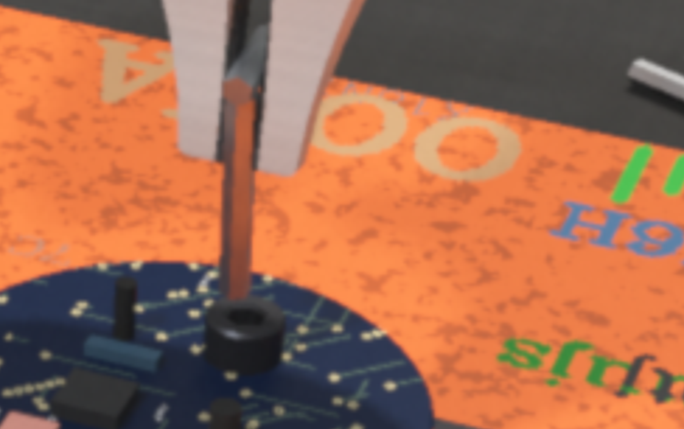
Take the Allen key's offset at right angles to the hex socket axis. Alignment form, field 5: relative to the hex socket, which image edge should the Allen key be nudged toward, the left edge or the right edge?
Right edge
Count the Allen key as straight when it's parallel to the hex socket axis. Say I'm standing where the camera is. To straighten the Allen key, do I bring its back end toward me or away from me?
Away
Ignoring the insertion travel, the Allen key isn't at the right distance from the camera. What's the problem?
It's too close to the camera.
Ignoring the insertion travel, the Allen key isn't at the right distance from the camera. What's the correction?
Move it farther from the camera.
